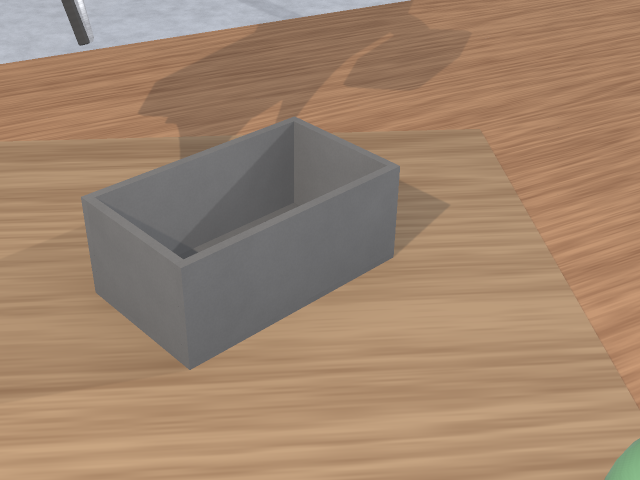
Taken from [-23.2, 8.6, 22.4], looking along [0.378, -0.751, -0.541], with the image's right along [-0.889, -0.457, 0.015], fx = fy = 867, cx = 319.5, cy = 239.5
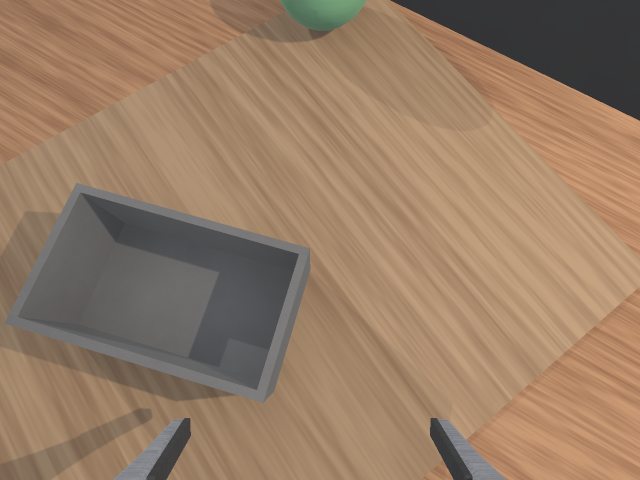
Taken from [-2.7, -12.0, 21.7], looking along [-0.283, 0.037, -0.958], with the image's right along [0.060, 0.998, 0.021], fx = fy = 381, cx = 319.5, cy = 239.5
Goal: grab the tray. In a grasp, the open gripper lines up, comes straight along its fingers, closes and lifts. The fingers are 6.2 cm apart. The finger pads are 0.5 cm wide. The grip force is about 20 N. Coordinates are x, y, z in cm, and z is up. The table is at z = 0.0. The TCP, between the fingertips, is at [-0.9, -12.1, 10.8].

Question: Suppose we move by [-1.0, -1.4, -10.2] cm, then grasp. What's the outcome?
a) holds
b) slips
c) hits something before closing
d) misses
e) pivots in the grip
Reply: c
